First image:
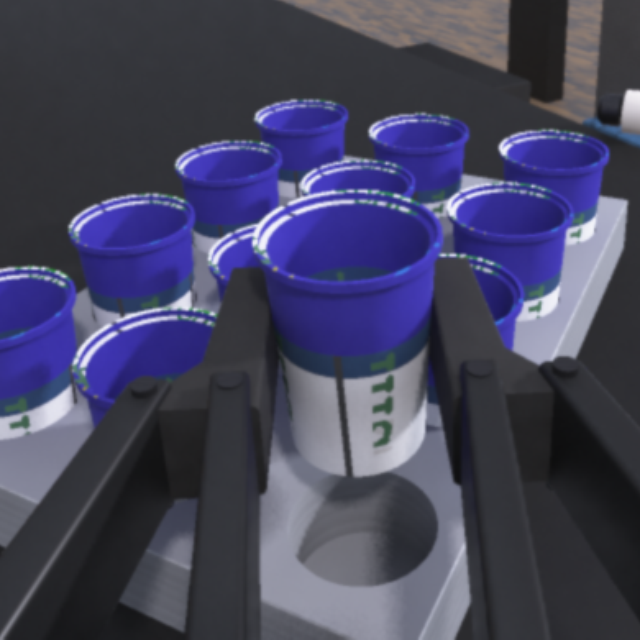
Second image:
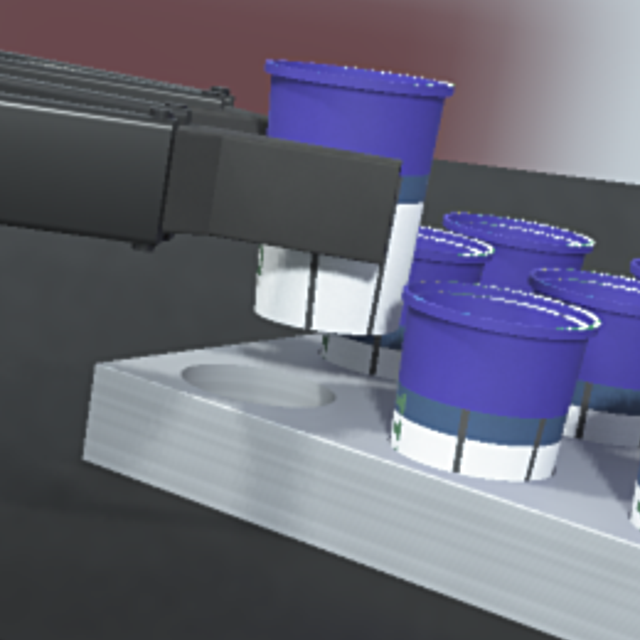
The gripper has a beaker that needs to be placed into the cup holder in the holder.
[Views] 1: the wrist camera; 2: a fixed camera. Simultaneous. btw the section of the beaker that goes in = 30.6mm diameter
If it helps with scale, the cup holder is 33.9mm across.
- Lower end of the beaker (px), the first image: (358, 426)
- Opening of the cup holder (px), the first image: (362, 523)
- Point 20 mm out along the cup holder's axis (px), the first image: (359, 452)
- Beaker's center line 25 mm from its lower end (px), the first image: (353, 336)
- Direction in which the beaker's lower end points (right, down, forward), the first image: [0.05, 0.91, 0.41]
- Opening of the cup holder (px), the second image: (258, 384)
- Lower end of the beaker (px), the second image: (326, 318)
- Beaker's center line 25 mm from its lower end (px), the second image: (342, 200)
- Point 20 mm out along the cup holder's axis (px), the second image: (273, 294)
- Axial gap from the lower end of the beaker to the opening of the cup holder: 16.9 mm
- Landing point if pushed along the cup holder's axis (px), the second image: (313, 395)
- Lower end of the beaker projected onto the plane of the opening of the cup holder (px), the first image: (361, 483)
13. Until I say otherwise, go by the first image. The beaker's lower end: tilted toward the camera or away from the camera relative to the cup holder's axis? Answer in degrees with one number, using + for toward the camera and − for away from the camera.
-2
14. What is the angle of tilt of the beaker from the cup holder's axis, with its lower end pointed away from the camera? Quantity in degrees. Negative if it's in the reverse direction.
2
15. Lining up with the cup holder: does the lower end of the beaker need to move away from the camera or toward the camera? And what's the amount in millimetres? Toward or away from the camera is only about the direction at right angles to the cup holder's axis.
Toward, 12.0 mm
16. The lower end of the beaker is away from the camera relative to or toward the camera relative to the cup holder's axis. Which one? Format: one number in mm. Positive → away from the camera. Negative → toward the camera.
12.0
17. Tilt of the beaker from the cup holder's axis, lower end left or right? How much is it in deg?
Right, 1°
